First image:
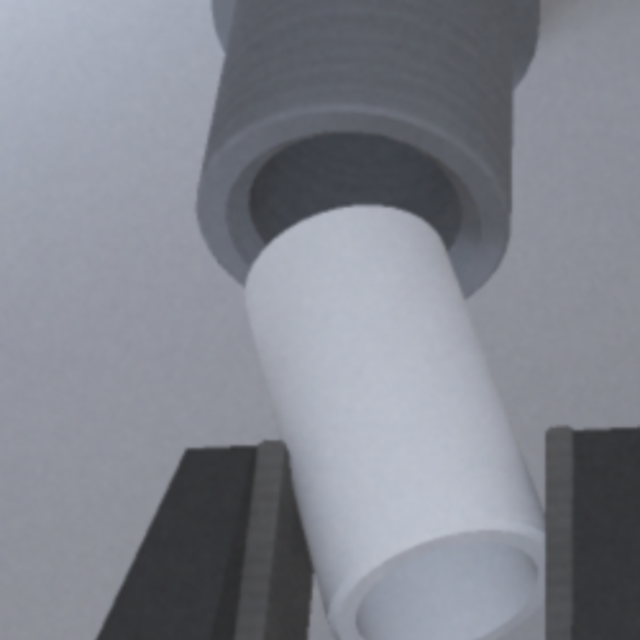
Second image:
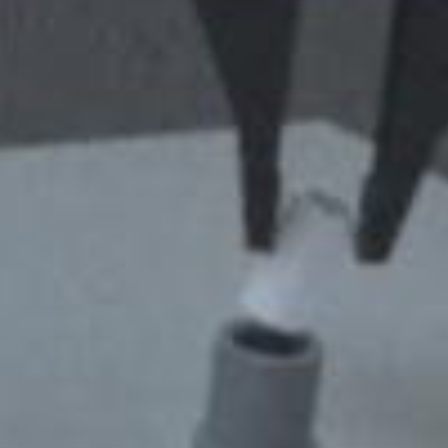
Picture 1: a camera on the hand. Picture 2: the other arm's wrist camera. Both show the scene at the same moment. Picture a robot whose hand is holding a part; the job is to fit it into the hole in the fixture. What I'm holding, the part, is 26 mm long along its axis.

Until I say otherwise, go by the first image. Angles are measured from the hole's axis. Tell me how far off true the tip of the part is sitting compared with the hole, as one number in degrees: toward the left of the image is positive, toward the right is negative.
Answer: 17°
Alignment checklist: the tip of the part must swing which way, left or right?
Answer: right
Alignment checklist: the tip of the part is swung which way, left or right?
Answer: left
